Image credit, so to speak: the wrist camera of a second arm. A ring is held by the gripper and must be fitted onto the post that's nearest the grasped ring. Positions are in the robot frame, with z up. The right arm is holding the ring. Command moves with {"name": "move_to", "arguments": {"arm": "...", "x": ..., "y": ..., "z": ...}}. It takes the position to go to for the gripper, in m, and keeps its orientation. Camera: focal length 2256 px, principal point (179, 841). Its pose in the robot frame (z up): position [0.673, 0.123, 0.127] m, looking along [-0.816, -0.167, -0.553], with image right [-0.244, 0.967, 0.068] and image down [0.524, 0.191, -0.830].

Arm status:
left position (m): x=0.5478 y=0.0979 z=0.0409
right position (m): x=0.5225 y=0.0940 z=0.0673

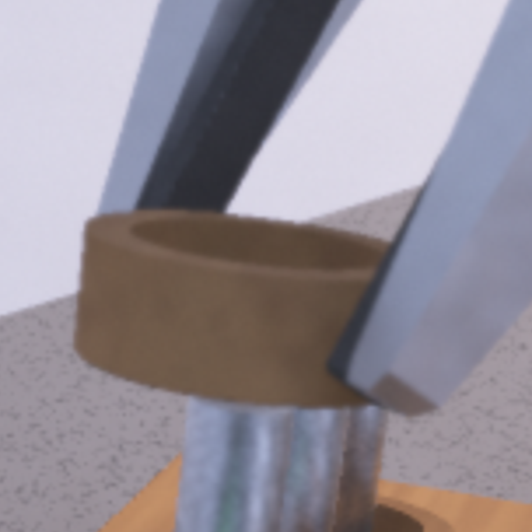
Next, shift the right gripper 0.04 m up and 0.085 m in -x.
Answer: {"name": "move_to", "arguments": {"arm": "right", "x": 0.4375, "y": 0.0940, "z": 0.1073}}
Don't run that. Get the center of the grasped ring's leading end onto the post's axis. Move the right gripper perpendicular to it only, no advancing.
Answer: {"name": "move_to", "arguments": {"arm": "right", "x": 0.5203, "y": 0.0937, "z": 0.0669}}
